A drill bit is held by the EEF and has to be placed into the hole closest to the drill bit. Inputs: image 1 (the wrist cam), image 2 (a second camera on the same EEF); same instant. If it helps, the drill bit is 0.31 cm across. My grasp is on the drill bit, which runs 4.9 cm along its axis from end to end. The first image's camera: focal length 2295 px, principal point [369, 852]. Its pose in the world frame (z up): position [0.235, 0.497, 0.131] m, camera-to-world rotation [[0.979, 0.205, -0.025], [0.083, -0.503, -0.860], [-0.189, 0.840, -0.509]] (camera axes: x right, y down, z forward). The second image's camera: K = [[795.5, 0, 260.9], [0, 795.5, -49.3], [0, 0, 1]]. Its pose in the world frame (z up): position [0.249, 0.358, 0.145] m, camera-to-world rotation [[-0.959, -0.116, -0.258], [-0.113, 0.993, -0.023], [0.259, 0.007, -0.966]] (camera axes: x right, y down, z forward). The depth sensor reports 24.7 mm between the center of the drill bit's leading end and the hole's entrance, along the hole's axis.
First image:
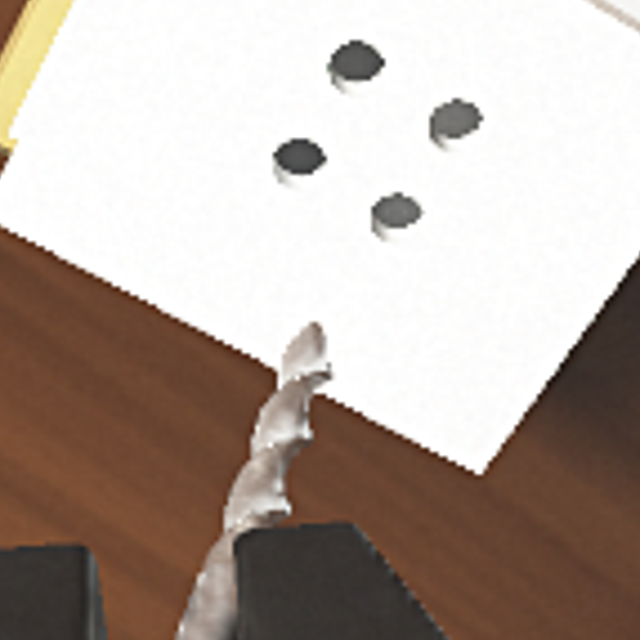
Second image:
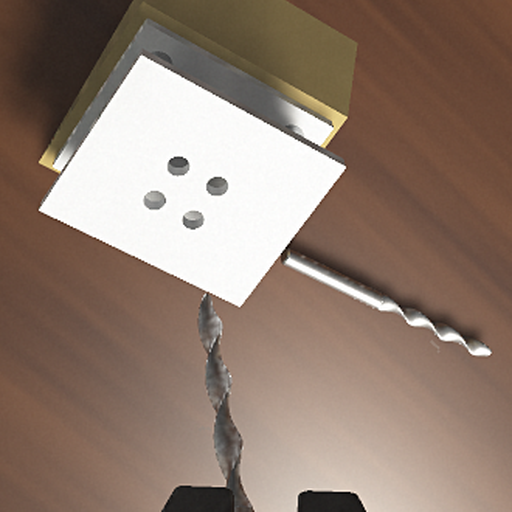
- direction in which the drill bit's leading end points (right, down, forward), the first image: [0.13, -0.59, 0.80]

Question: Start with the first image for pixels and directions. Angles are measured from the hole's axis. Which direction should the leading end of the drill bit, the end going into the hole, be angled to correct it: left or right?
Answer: left

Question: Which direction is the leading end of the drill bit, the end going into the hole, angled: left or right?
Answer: right
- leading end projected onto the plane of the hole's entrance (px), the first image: [329, 153]
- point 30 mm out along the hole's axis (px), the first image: [277, 406]
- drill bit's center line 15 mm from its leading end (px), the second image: [222, 405]
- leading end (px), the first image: [316, 345]
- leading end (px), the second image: [206, 302]
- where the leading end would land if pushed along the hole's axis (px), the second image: [205, 190]
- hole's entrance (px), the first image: [299, 165]

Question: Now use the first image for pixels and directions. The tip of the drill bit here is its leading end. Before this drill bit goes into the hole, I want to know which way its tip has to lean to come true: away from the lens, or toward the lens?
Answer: Toward the lens

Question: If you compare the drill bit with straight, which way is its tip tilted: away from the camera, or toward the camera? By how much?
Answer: Away from the camera, 4 degrees
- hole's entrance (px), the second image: [217, 186]
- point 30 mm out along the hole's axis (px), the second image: [222, 328]
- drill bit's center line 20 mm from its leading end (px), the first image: [255, 517]

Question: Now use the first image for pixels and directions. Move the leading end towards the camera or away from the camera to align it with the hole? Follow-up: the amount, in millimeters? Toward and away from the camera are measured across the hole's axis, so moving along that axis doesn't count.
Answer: 1 mm away

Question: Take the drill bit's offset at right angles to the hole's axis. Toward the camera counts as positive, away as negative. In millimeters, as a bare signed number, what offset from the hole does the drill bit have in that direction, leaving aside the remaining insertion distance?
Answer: 1
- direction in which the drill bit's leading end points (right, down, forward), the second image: [-0.18, -0.38, 0.91]

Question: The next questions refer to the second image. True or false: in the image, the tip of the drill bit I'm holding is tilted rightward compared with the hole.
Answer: False

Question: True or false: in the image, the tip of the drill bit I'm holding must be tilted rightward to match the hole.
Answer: True
